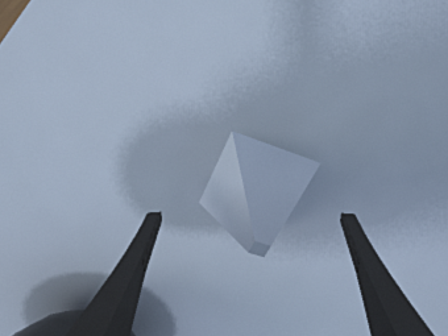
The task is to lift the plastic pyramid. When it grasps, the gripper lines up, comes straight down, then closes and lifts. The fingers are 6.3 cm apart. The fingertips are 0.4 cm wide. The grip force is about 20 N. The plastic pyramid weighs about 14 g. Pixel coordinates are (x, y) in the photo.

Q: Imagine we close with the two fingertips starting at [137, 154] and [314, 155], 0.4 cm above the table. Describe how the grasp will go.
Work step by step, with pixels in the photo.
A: Way in: clear.
The fingers overlap it by 1.0 cm from their tips.
They meet a corner or a slope.
That's too steep for friction to hold.
Answer: It slips out as the fingers close.
